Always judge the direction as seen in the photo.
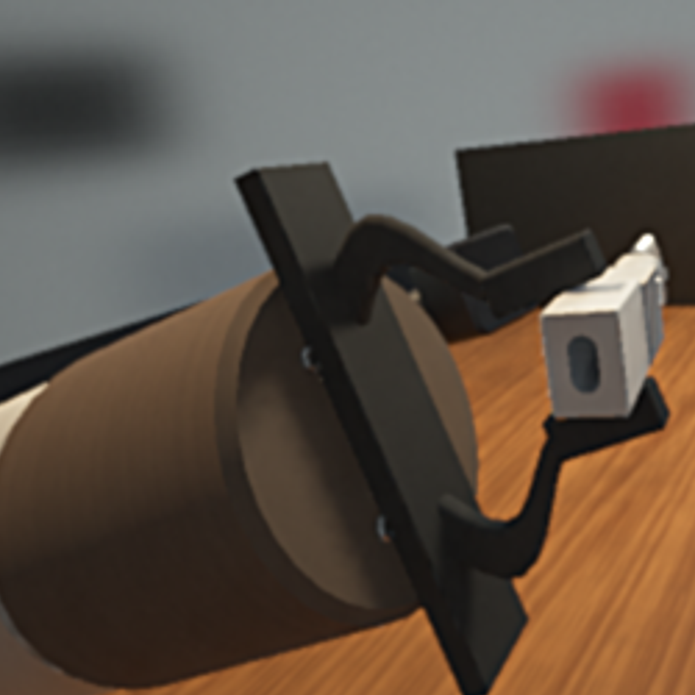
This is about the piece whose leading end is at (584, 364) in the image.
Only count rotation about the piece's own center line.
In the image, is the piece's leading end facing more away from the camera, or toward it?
Toward
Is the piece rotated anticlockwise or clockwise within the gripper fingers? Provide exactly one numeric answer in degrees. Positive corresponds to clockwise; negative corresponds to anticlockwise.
18
